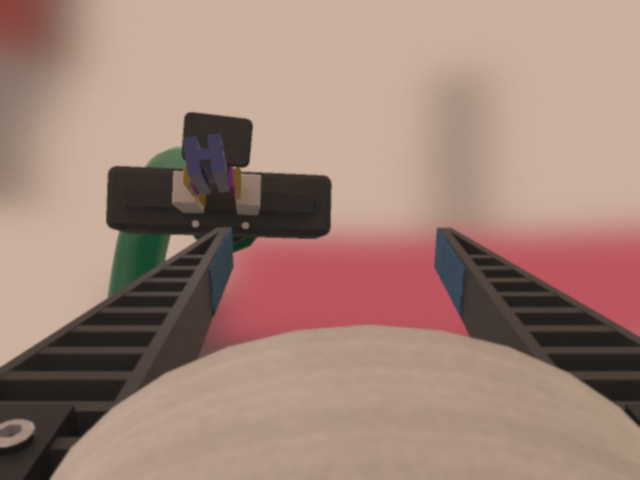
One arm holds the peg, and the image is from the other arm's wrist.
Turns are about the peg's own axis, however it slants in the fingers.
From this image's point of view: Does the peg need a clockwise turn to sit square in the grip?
Yes
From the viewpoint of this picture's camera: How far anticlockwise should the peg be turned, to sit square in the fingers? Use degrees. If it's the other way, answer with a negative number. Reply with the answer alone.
-10
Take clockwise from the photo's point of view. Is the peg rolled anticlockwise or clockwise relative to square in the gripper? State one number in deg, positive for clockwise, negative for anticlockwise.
-10
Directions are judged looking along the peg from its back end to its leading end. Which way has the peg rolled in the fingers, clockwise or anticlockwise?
Clockwise
